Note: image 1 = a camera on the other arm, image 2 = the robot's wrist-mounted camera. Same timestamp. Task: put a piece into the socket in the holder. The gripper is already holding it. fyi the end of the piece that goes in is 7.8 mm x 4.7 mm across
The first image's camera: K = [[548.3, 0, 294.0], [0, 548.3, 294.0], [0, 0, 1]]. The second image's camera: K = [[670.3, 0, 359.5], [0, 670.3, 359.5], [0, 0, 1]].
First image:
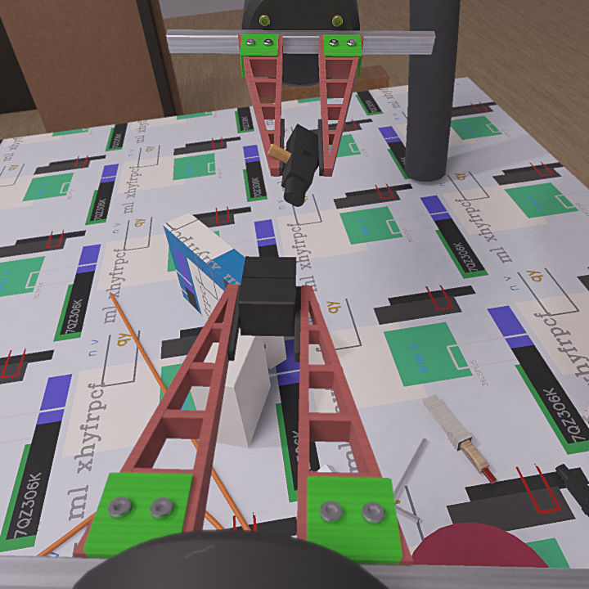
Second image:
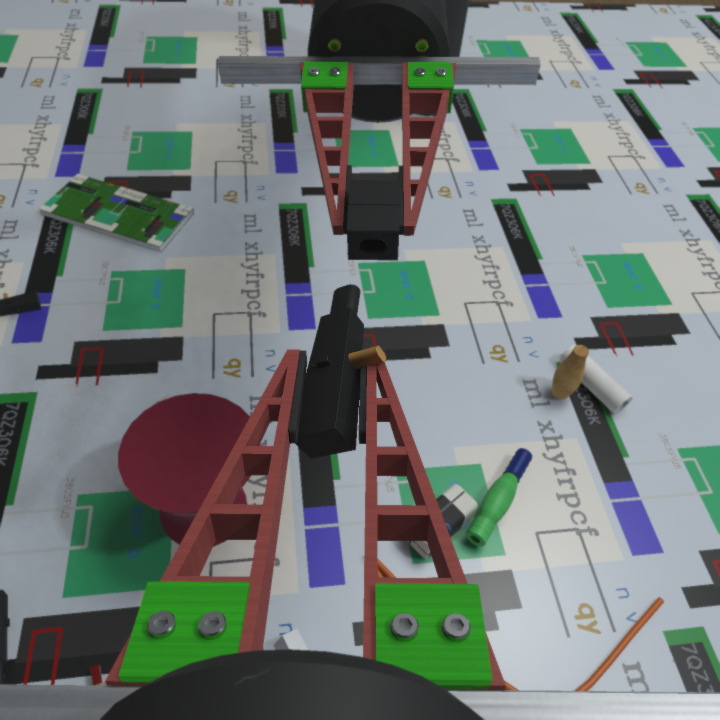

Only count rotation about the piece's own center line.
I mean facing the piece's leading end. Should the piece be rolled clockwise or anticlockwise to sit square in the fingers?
anticlockwise

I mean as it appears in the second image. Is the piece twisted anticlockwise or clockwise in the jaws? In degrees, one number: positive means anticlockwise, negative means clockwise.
28.0

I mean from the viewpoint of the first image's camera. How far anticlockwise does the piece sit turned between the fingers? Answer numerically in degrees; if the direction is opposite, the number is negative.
-28.0
